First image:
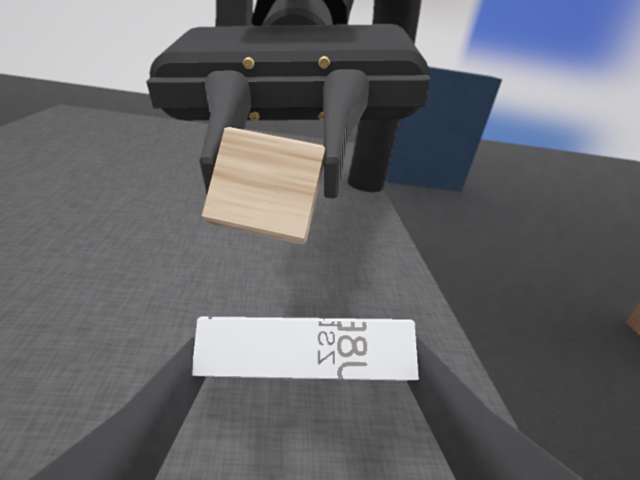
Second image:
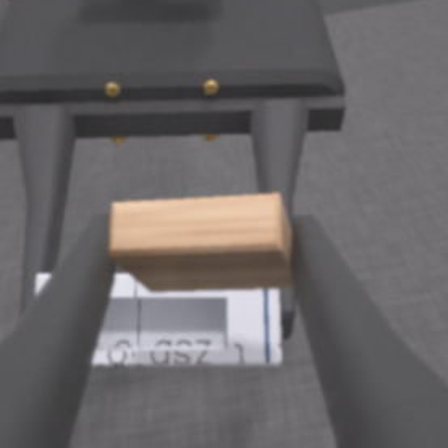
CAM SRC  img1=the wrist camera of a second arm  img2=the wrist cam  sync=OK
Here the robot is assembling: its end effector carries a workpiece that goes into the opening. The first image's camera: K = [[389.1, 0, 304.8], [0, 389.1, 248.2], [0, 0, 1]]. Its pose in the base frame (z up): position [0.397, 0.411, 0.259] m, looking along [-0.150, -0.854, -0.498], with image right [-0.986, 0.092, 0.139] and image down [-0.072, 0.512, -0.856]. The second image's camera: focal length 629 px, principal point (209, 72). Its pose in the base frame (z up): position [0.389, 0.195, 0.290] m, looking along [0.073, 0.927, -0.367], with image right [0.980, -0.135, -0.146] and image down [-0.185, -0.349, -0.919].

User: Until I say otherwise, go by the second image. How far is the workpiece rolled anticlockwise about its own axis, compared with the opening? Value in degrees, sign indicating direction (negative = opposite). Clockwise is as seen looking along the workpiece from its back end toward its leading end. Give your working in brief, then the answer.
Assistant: Across its leading end, its midline runs from (157, 270) to (291, 265)
Matched to the opening, that would run from (157, 270) to (291, 265)
So it's rolled about 0°
Answer: 0
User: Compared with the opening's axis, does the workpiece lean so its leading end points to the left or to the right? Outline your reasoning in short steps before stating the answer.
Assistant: Leading end at (223, 268)
20 mm back along its center line: (203, 240)
If it were straight, that would be at (226, 264)
The difference has a component of 22.8 px to the left
At about 5.34 px/mm, that's 22.8 / 5.34 = 4.3 mm
Its back end leans asin(4.3 / 20) = 12° that way, so its leading end points to the right
Answer: Right
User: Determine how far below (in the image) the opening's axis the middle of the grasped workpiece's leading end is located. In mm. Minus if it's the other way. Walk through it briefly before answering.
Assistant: Leading end at (223, 268), opening at (160, 323)
Gap along the axis ≈ 25.8 mm
Pushed straight in, it lands at (220, 271)
Its miss has a component of 51.6 px toward the top of the picture
Scale that way ≈ 4.24 px/mm
Offset = 51.6 / 4.24 = 12.2 mm
Answer: -12.2
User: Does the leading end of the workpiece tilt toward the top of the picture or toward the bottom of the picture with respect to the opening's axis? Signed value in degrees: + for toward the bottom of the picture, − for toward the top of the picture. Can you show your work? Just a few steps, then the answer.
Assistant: Leading end at (223, 268)
20 mm back along its center line: (203, 240)
If it were straight, that would be at (226, 264)
The difference has a component of 24.8 px toward the top of the picture
At about 5.56 px/mm, that's 24.8 / 5.56 = 4.5 mm
Its back end leans asin(4.5 / 20) = 13° that way, so its leading end points toward the bottom of the picture
Answer: 13
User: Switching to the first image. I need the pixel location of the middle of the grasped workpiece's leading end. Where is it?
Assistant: (254, 232)
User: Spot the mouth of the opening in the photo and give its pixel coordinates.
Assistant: (303, 324)
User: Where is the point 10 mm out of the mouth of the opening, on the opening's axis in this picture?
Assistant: (303, 292)
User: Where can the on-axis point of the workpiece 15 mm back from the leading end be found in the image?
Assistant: (266, 185)
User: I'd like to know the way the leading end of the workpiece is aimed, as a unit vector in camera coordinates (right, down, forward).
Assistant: [-0.22, 0.97, -0.10]
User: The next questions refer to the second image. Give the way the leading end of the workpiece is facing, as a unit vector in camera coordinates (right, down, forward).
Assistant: [0.21, 0.52, 0.83]
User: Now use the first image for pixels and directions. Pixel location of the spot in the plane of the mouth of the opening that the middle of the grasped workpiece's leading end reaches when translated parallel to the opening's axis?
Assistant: (249, 317)
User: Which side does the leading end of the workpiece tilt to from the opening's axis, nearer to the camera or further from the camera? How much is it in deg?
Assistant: 14° further
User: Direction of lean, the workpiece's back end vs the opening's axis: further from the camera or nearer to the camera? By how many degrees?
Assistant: 14° nearer
